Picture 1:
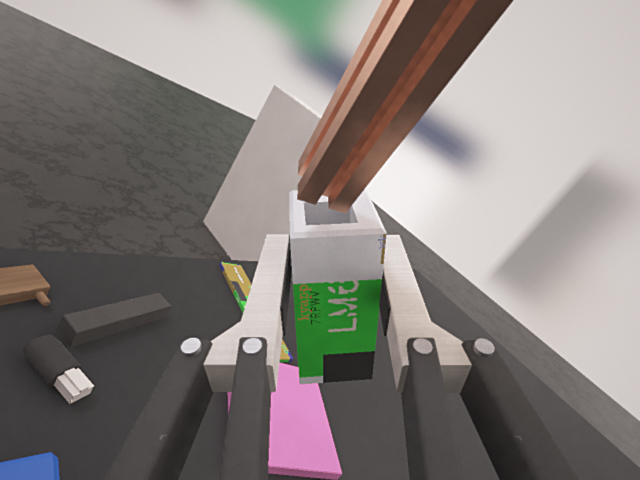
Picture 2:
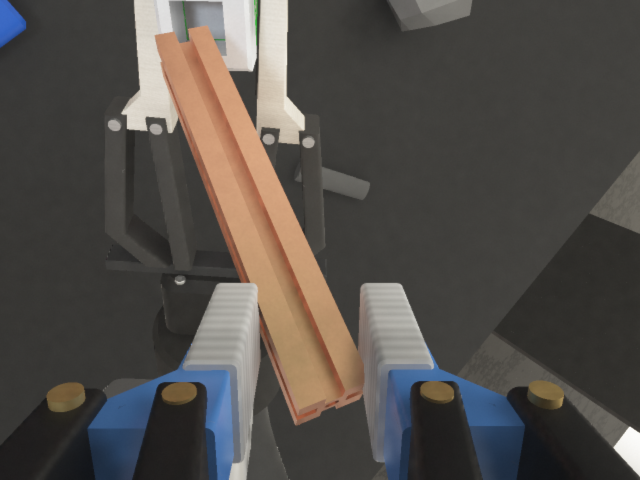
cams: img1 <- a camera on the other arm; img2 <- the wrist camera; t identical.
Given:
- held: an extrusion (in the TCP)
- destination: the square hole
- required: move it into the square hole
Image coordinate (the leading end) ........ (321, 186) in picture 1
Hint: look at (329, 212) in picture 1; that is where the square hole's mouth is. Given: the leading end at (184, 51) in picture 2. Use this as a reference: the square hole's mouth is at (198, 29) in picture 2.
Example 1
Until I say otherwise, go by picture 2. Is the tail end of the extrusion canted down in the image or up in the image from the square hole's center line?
down
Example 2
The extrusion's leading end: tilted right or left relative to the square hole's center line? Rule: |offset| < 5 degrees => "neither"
left
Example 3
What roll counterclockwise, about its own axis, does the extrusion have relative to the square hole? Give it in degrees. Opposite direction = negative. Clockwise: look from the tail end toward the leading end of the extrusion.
1
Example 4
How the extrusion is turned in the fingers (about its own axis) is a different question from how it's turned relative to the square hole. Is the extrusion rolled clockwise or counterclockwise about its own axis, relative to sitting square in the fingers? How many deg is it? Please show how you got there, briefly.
Across its leading end, its midline runs from (158, 56) to (209, 47)
Square in the fingers, that would run from (159, 58) to (209, 45)
So it's rolled about 4° clockwise
So: 4 degrees clockwise
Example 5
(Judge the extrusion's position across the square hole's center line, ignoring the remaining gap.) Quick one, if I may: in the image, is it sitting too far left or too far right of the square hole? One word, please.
left
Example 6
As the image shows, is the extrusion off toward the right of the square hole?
No
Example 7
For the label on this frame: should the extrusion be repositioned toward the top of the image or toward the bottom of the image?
Top
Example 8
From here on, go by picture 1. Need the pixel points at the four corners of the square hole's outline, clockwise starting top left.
(303, 202), (350, 200), (358, 222), (305, 225)
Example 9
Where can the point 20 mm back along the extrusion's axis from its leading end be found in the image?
(354, 136)
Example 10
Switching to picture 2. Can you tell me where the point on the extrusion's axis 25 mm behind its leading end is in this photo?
(209, 112)
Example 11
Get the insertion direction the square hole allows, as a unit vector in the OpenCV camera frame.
[-0.02, -0.58, 0.82]
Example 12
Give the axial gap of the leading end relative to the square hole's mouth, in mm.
10.4
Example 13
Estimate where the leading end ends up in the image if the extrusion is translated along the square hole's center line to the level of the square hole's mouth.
(191, 42)
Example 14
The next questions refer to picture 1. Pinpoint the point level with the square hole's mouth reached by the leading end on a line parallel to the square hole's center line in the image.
(322, 218)
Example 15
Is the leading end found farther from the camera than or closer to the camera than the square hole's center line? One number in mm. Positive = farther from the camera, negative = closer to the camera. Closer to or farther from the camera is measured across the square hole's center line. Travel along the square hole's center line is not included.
-4.2
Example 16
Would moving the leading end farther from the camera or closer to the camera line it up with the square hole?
farther
